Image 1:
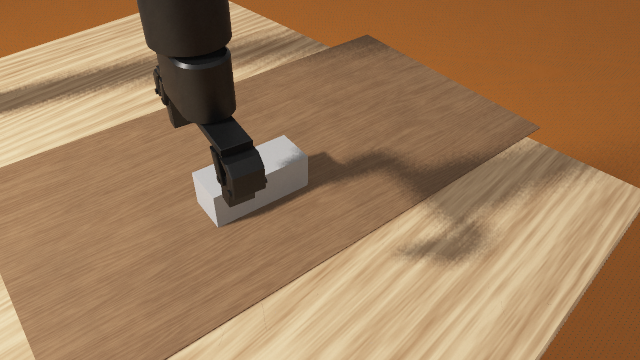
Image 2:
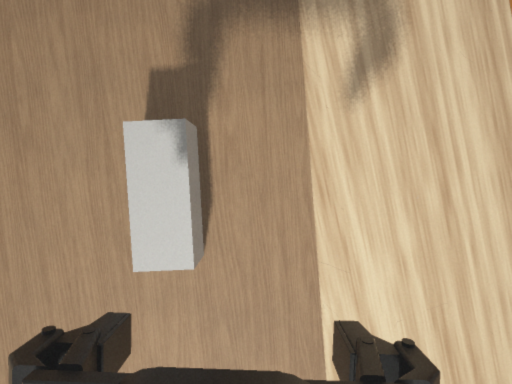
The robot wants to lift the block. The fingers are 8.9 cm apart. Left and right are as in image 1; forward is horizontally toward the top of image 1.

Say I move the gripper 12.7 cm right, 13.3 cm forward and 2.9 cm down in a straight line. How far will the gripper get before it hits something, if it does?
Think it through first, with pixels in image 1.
Path of the gripper's tip: (209, 156) to (368, 94)
Height above the table: 10.9 cm to 7.9 cm
Nothing is in the way.
Answer: All the way
